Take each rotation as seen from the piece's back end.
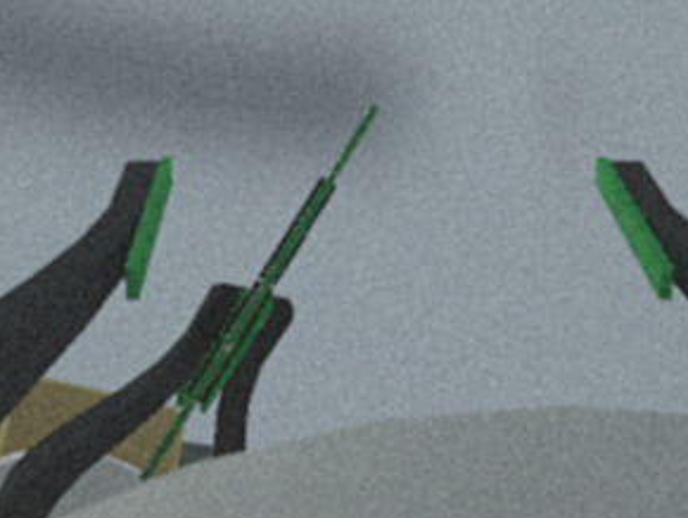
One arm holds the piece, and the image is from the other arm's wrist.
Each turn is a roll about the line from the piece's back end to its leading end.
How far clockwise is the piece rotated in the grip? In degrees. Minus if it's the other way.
-23

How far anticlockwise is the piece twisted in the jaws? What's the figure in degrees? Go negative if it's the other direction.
23
